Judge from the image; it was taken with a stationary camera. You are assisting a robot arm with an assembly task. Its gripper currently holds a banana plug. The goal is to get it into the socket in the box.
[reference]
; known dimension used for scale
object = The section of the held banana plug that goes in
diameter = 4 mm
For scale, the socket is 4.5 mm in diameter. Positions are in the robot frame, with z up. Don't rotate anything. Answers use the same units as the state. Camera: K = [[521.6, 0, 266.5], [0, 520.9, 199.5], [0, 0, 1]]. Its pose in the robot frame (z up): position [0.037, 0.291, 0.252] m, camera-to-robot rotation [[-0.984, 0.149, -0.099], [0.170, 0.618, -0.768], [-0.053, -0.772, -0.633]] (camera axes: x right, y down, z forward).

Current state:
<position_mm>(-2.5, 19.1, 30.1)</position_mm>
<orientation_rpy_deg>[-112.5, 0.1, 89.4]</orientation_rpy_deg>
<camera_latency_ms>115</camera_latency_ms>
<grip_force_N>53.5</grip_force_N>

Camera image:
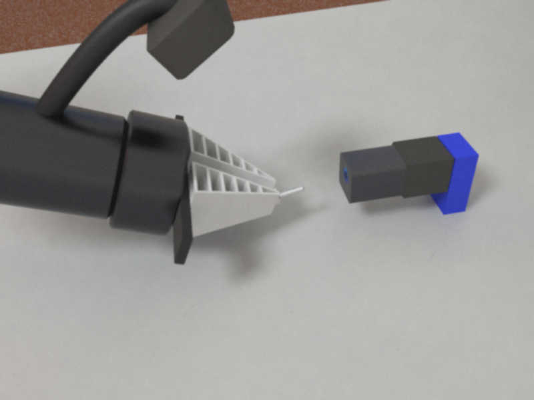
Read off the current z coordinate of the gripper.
30.1
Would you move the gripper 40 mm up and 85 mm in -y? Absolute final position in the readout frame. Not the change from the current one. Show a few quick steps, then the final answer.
Now at (-2.5, 19.1, 30.1)
Move by (0.0, -85.0, 40.0)
x: -2.5 + 0.0 = -2.5
y: 19.1 - 85.0 = -65.9
z: 30.1 + 40.0 = 70.1
=> (-2.5, -65.9, 70.1)
